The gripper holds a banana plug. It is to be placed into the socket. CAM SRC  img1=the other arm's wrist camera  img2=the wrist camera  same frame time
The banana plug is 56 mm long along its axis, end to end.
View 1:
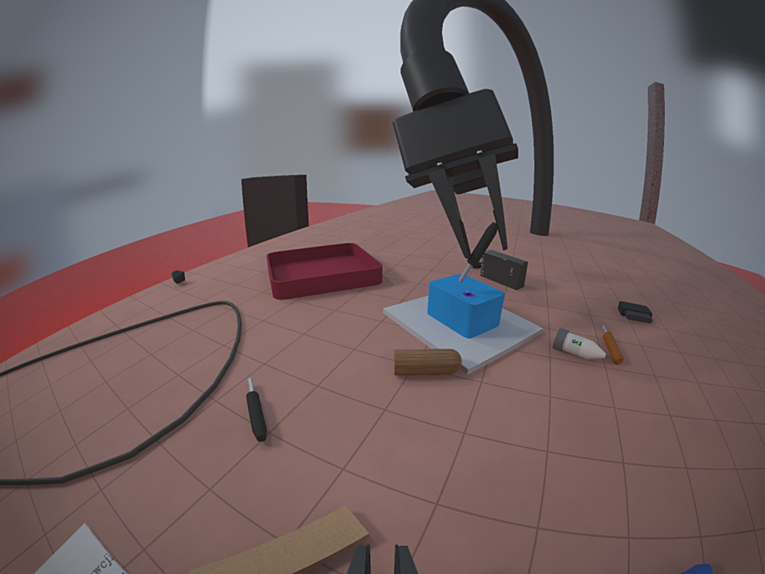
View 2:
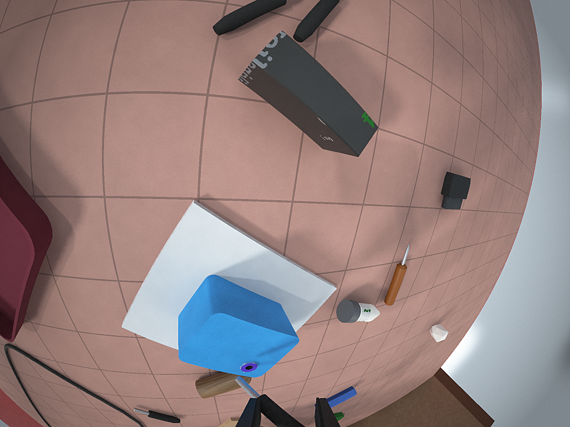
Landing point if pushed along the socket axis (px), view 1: (459, 290)

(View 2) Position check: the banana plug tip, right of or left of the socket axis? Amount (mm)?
8.0 mm left

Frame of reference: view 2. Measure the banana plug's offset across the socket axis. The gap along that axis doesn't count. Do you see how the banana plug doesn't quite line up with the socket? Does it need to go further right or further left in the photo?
It needs to go further right.
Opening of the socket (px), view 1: (468, 294)
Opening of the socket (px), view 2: (249, 367)
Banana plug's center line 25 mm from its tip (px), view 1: (475, 256)
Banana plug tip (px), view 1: (460, 281)
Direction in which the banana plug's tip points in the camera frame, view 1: [-0.41, 0.78, 0.46]
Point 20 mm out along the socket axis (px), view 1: (471, 271)
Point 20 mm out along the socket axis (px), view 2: (258, 396)
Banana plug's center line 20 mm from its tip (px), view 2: (262, 402)

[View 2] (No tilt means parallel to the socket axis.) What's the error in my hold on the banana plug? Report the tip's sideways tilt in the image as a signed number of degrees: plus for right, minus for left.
-25°
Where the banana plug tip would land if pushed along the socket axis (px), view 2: (234, 366)

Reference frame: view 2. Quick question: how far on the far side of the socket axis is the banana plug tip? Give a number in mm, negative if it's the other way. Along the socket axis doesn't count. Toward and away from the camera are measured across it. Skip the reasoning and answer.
-5.3

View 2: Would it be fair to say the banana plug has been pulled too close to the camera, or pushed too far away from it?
pulled
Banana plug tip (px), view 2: (237, 378)
